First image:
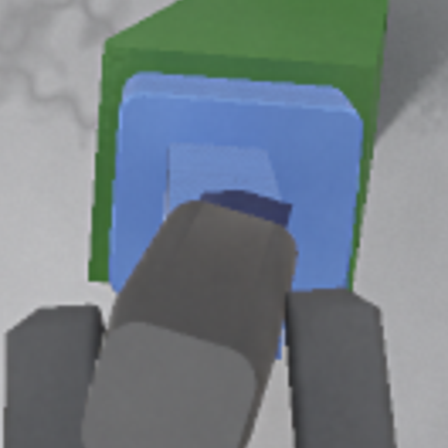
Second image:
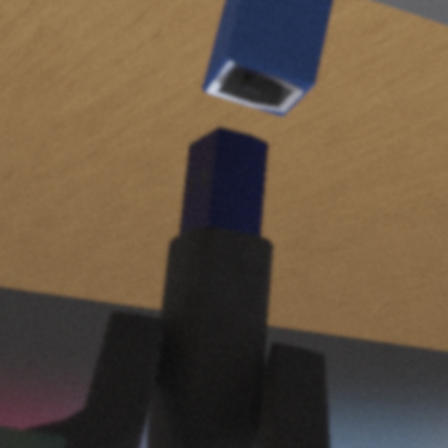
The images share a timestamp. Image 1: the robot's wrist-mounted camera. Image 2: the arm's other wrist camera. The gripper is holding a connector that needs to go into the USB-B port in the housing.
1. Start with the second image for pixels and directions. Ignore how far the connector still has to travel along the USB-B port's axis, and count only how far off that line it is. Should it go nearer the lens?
Yes

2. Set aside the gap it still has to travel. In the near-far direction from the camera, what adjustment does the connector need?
Move it nearer the camera.

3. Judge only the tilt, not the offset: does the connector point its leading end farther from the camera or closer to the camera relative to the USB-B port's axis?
Closer

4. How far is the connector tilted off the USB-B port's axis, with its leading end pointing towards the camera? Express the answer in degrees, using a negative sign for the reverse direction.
2

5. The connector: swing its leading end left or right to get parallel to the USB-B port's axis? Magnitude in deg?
Right, 8°

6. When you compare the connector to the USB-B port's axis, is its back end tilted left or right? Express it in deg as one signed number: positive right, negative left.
8

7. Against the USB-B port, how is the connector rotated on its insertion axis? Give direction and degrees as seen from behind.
Clockwise 11°

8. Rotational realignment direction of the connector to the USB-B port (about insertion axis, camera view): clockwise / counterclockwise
counterclockwise
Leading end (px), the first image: (236, 236)
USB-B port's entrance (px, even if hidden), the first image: (225, 296)
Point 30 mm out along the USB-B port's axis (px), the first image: (242, 430)
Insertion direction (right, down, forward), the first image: [-0.05, -0.18, 0.98]
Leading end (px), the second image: (230, 140)
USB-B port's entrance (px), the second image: (256, 89)
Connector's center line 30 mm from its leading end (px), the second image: (205, 403)
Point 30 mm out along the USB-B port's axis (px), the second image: (193, 348)
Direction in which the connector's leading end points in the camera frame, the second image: [0.06, -0.92, 0.38]
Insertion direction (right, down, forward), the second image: [0.19, -0.88, 0.43]
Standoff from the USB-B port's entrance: 4.4 mm
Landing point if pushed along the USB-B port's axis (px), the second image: (239, 107)
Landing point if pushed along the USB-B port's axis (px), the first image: (234, 223)
